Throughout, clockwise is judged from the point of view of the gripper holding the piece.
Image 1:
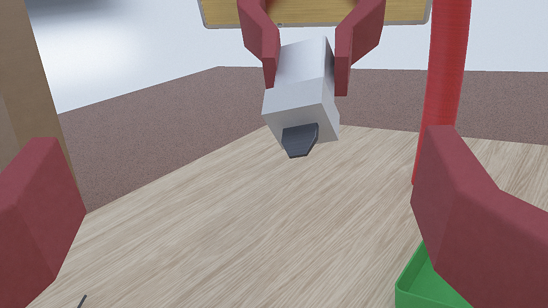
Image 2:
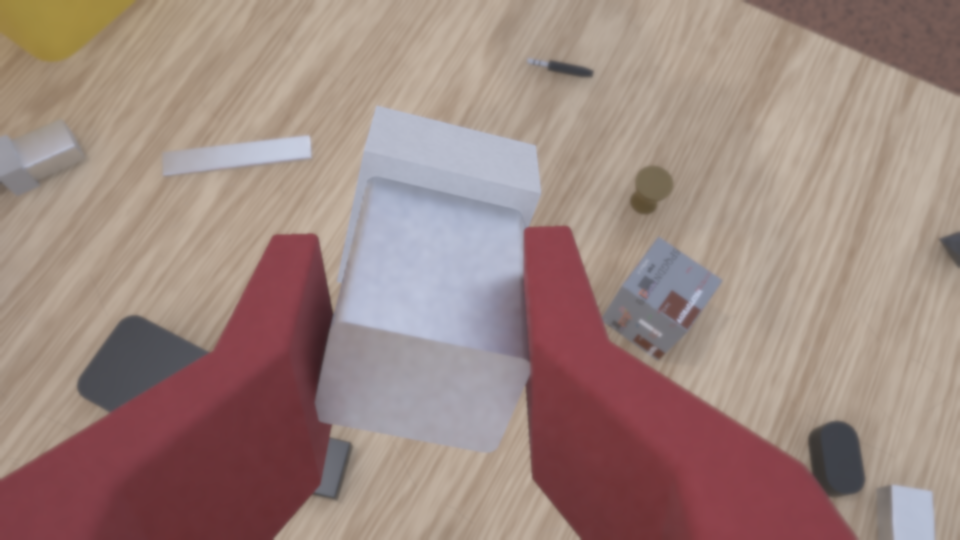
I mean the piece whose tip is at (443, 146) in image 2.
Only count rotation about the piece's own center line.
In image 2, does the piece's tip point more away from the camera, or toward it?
away
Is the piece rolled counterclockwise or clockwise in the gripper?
clockwise
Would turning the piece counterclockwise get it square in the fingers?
yes
